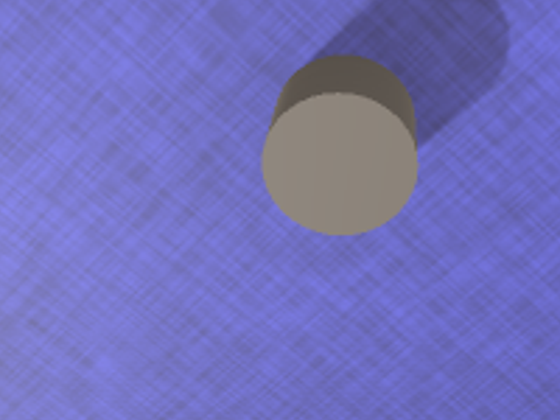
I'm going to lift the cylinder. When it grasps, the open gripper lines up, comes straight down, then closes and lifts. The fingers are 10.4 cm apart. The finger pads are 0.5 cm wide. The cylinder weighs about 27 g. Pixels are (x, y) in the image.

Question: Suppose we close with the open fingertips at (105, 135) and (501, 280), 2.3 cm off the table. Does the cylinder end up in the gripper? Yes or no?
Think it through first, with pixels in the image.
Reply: Way in: clear.
The fingers overlap it by 0.5 cm from their tips.
They only catch its edge, so the first finger pushes it aside.
Answer: No
